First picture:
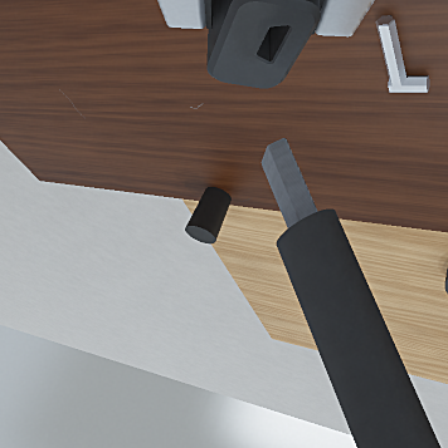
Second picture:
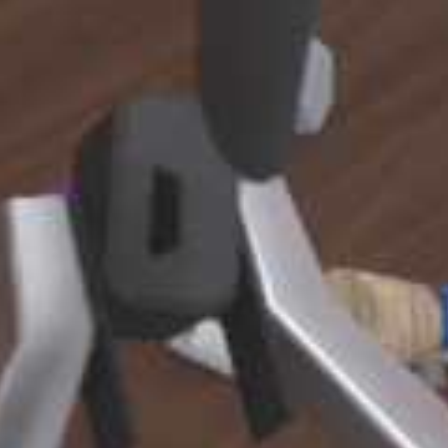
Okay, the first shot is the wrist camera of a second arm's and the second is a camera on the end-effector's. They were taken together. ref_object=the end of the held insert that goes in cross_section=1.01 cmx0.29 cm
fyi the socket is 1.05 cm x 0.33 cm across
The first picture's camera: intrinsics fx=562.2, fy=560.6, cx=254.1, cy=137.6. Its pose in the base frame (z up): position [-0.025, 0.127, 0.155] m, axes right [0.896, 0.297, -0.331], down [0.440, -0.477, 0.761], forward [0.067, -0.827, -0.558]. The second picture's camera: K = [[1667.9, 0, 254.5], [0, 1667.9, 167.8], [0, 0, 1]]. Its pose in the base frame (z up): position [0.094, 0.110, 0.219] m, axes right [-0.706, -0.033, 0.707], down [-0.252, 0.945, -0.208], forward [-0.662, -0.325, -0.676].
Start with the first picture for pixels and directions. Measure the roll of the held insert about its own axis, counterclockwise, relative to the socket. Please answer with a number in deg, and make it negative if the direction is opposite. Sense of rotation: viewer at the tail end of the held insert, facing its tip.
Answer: +11
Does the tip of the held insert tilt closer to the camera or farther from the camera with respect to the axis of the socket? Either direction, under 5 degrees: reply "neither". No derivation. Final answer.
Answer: Closer
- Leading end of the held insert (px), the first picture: (272, 151)
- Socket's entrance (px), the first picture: (271, 44)
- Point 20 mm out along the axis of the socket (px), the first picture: (275, 143)
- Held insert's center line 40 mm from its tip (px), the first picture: (379, 408)
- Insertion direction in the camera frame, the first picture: [-0.01, -0.87, 0.49]
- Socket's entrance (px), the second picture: (166, 211)
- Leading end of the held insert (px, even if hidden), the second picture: (240, 139)
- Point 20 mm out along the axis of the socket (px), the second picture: (237, 157)
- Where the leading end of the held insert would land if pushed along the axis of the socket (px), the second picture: (167, 196)
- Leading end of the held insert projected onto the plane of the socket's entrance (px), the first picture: (268, 50)
